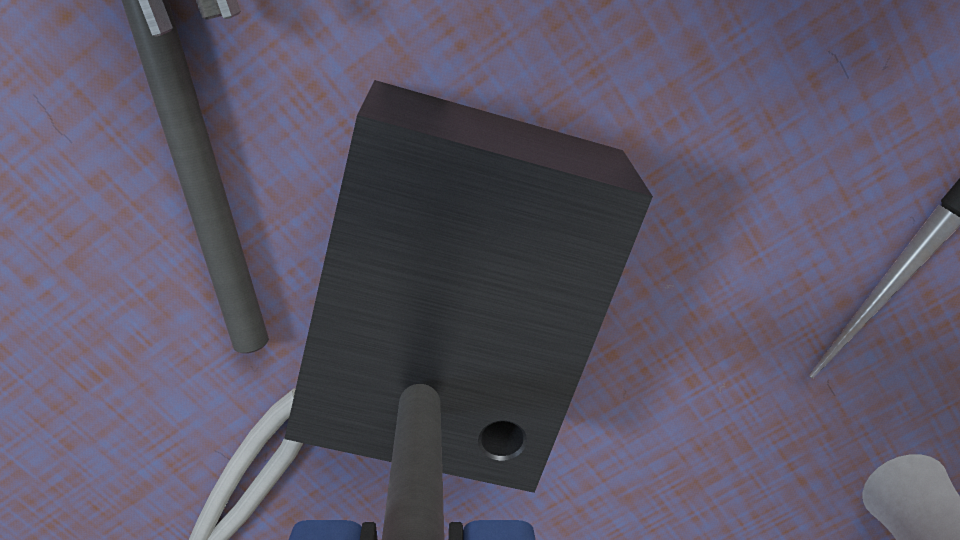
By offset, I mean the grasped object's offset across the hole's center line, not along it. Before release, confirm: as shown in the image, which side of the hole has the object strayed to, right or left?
Left

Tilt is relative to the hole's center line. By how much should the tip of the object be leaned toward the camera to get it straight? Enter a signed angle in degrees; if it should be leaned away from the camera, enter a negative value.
15.3°

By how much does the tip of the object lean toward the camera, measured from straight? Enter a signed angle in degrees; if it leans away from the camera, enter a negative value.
-15.3°

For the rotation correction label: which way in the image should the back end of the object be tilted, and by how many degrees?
Left, 2.1°

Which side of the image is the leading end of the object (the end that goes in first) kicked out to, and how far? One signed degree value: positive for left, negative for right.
2.1°

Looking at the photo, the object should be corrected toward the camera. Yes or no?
No

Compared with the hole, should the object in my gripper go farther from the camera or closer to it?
It should go farther from the camera.
